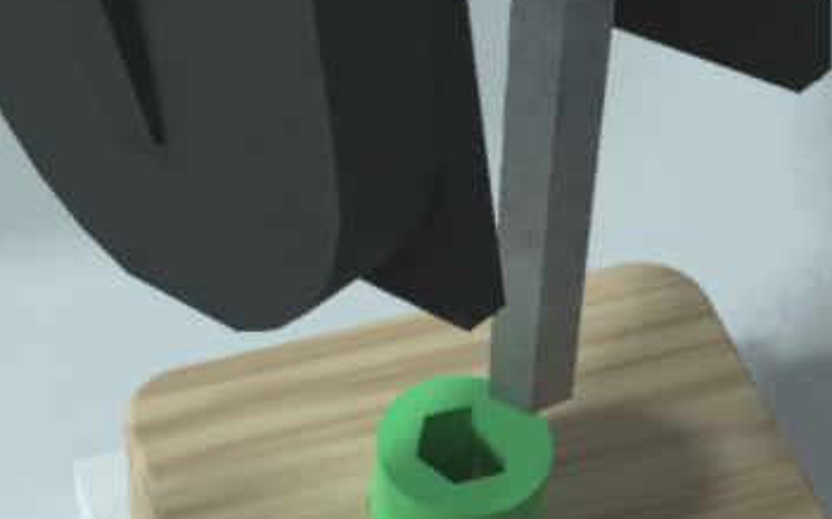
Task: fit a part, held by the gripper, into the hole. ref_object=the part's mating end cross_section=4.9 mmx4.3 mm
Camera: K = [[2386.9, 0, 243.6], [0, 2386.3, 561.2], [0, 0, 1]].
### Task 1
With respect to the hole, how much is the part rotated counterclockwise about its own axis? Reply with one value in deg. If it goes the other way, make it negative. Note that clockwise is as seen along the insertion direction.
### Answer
8
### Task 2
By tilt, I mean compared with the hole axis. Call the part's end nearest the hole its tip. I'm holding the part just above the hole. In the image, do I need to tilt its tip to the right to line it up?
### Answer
No
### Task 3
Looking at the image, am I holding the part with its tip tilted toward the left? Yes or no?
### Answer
No
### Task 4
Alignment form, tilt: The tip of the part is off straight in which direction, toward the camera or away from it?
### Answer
The tip is off straight by 2° away from the camera.
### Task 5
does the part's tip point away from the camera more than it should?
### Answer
yes
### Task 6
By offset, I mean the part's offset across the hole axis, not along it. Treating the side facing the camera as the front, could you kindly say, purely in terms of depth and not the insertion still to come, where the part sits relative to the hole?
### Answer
Behind it
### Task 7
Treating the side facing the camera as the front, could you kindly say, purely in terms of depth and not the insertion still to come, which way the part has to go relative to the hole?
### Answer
Toward the front
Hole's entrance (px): [463, 444]
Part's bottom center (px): [529, 381]
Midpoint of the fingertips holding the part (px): [456, 119]
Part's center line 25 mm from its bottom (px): [559, 24]
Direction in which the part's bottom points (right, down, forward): [0.05, 0.55, 0.83]
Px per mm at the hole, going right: 19.0
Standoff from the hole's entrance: 3.9 mm
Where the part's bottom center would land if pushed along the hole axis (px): [522, 427]
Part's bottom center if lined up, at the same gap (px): [470, 397]
